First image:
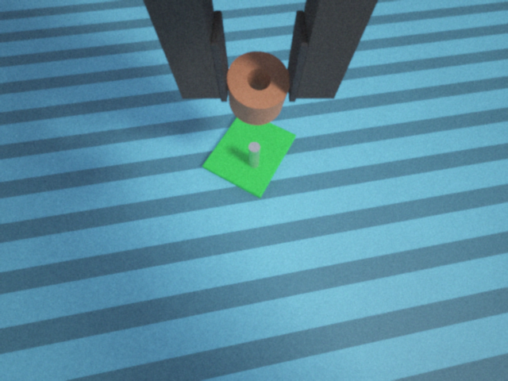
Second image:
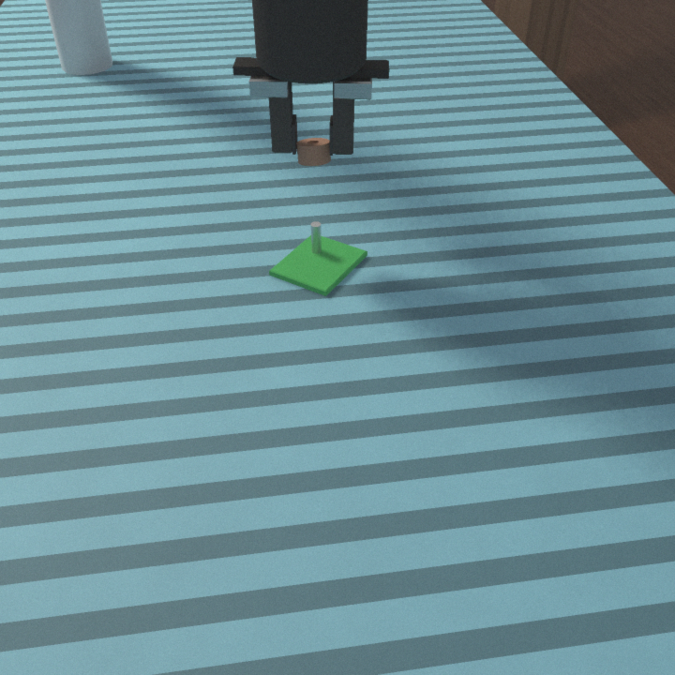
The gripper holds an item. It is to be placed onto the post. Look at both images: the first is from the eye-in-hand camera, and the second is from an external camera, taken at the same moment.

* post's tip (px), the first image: (254, 146)
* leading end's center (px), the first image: (255, 100)
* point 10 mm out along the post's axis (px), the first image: (254, 138)
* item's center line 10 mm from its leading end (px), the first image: (258, 85)
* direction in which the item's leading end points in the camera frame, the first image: [-0.07, 0.15, 0.99]
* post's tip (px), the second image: (315, 224)
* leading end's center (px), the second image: (314, 161)
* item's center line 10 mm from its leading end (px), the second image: (313, 147)
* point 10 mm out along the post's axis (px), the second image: (315, 212)
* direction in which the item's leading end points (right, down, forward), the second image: [0.06, 0.87, 0.49]
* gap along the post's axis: 47.5 mm
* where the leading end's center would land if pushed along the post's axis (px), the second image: (316, 220)
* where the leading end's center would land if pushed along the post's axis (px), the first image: (254, 154)
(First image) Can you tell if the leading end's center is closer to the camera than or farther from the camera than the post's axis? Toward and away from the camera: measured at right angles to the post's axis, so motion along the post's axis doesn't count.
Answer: closer
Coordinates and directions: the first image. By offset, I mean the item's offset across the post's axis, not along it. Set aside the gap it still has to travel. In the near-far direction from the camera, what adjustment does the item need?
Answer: Move it farther from the camera.
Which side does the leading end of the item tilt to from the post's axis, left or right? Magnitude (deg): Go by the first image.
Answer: 3.8° left
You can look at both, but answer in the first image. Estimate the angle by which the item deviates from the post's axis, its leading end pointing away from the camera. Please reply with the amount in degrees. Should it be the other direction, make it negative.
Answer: 11.1
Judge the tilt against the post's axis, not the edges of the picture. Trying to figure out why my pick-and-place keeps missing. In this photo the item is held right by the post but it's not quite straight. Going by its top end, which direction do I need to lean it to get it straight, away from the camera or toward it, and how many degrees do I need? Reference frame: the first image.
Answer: Away from the camera, 11.1°
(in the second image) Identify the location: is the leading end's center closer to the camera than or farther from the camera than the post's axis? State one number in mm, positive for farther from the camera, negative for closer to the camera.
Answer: 5.7
